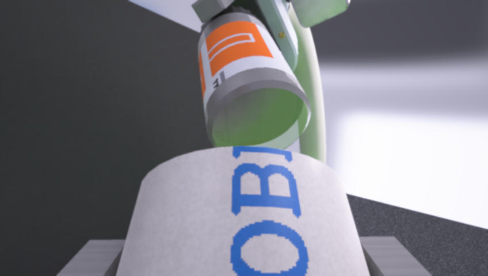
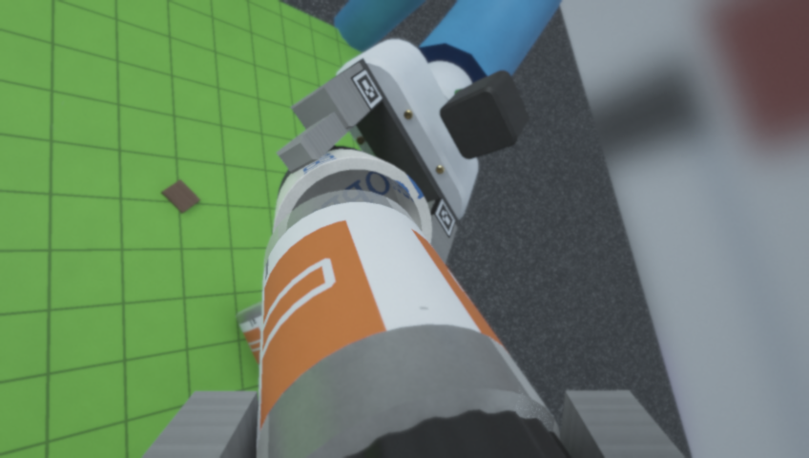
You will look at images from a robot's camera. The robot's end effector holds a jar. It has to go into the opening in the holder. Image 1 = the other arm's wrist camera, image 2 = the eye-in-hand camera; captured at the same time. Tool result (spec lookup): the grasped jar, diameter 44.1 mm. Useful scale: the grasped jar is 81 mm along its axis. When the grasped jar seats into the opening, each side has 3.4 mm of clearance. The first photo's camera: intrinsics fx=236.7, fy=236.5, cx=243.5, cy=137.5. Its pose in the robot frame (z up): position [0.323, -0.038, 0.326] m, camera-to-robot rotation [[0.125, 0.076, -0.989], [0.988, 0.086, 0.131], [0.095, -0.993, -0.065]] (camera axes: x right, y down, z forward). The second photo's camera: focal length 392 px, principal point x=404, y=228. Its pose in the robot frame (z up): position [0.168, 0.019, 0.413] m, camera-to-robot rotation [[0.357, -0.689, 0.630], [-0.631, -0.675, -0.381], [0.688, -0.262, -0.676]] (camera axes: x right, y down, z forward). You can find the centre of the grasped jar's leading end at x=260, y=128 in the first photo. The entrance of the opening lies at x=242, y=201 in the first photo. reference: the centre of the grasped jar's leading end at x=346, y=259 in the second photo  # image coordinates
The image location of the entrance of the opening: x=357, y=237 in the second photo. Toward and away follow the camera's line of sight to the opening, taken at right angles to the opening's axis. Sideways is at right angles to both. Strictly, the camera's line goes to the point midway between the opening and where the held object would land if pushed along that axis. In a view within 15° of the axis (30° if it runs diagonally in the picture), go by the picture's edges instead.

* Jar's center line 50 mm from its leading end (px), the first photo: x=239, y=66
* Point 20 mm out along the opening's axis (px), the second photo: x=367, y=255
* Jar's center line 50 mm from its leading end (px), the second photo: x=391, y=405
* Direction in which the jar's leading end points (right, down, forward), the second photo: [-0.28, -0.44, 0.85]
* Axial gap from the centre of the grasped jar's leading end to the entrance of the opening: 33.4 mm
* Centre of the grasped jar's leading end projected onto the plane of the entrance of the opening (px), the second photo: x=333, y=228
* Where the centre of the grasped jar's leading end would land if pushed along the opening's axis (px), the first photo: x=266, y=207
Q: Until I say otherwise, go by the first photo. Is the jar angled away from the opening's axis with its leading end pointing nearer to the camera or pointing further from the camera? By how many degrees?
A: Nearer, 5°
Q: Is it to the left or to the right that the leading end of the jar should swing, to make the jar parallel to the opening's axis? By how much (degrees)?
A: Left, 10°
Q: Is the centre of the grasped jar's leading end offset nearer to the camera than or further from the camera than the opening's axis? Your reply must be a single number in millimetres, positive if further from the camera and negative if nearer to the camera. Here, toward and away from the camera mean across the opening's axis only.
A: 5.4
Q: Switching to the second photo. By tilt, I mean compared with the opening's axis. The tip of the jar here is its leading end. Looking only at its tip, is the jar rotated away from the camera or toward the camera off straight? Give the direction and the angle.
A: Toward the camera, 11°
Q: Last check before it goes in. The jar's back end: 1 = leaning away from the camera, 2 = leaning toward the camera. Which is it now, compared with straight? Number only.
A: 1
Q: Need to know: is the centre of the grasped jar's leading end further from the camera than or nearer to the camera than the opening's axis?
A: Nearer
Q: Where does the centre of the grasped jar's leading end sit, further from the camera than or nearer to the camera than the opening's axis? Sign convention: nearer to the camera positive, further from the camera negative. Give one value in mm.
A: 7.0
